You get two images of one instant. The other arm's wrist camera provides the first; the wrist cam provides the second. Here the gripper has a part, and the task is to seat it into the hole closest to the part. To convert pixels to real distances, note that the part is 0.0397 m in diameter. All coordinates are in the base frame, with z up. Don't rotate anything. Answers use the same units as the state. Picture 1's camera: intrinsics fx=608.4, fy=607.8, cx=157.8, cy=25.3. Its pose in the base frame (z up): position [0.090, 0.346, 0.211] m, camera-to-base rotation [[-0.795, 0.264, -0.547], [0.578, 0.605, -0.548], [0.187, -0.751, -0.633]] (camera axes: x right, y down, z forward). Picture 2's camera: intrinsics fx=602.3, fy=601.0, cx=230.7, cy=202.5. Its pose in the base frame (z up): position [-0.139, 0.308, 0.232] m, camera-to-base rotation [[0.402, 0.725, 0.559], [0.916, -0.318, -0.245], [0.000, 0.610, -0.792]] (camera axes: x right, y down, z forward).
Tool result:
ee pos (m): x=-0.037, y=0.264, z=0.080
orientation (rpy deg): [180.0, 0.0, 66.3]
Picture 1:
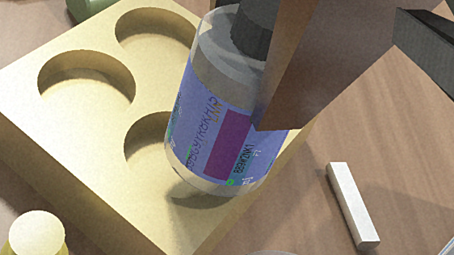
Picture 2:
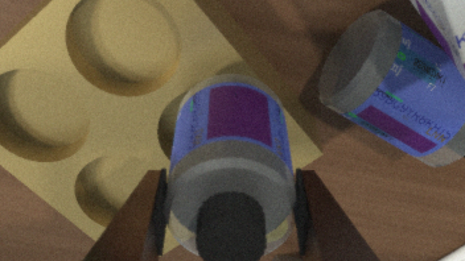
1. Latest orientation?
[180.0, 0.0, 66.3]

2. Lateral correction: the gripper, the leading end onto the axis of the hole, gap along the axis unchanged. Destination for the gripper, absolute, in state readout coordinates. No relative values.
x=-0.030, y=0.252, z=0.080
